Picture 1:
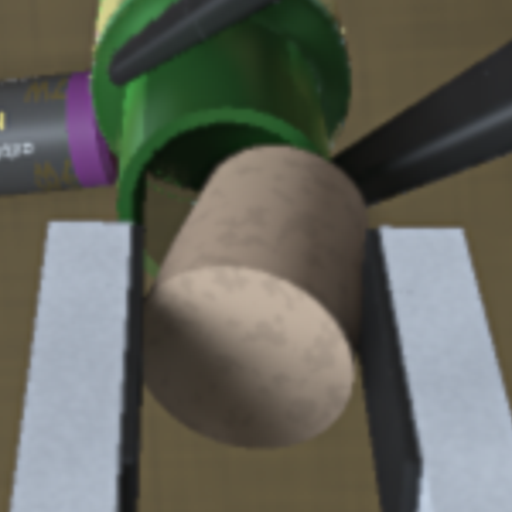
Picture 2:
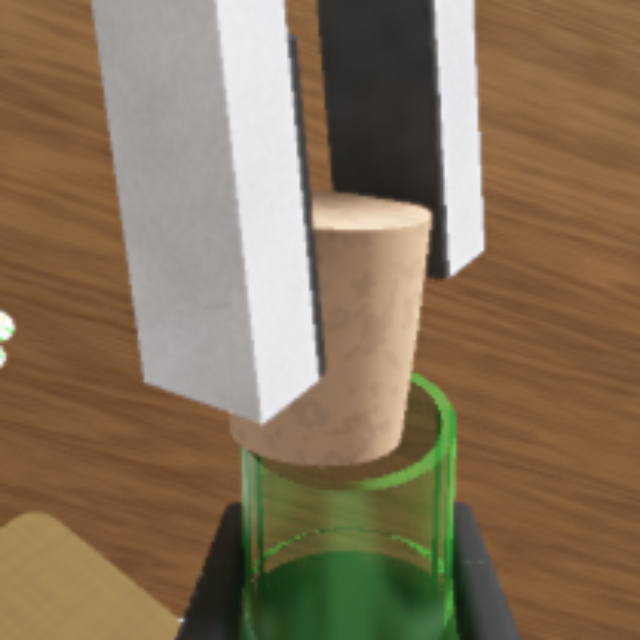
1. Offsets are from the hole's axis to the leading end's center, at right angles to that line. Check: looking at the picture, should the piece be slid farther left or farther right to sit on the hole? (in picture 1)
Farther left
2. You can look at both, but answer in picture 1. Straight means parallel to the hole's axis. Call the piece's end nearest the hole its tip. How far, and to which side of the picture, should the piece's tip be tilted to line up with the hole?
14° to the left
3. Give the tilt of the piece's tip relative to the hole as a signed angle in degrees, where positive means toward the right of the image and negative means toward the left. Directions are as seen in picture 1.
+14°
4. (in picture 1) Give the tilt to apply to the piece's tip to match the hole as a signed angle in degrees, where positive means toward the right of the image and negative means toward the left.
-14°
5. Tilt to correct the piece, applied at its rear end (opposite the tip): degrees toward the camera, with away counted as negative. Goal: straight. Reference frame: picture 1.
4°
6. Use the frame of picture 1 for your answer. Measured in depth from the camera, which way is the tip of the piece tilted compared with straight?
Toward the camera
